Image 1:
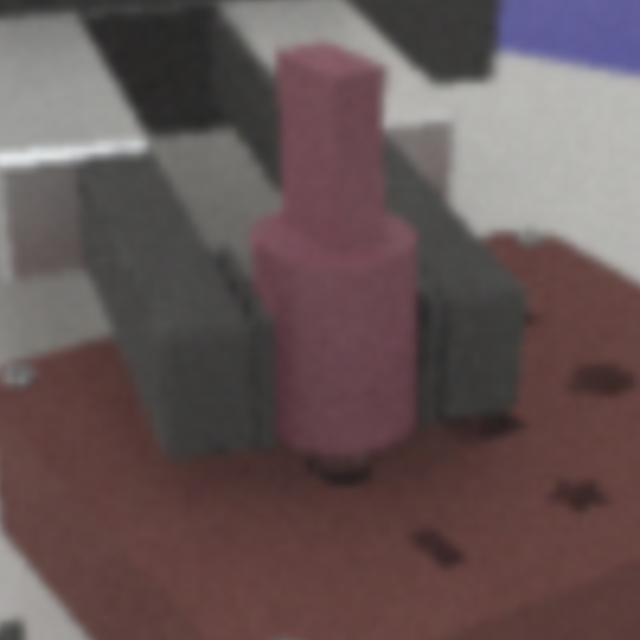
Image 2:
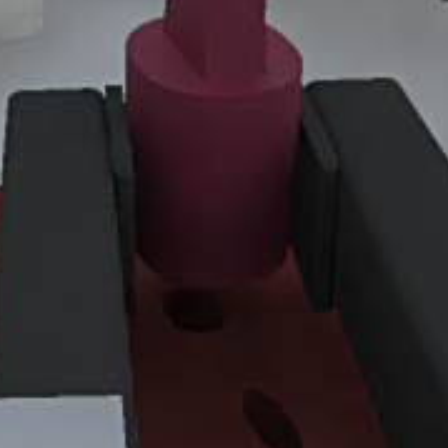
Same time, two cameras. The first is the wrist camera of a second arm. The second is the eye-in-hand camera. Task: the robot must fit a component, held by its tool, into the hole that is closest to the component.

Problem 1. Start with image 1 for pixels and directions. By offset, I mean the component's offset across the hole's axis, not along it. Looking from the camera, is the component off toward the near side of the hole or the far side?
Near side

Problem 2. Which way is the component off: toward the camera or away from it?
Toward the camera, 2.3 mm.

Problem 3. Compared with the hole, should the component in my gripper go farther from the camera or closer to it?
It should go farther from the camera.

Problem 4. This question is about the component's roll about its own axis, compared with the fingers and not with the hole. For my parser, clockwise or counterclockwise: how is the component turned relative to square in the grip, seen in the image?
counterclockwise

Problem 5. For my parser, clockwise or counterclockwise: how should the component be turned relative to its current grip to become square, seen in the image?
clockwise

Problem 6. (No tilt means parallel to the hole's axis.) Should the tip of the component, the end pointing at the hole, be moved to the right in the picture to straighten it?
No

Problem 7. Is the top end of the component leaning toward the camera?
No

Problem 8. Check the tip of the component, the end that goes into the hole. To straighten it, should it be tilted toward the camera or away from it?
Away from it
